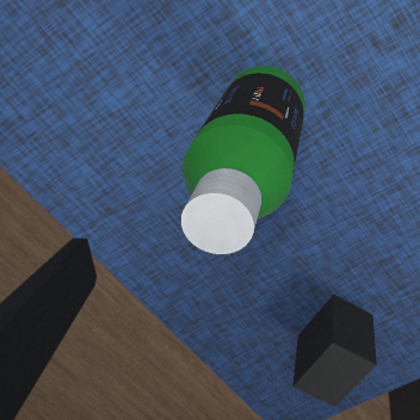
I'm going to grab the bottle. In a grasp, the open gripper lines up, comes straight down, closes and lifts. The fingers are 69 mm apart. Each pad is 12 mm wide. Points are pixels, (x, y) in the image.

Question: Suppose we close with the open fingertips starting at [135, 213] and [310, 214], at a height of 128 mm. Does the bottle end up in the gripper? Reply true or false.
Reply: true
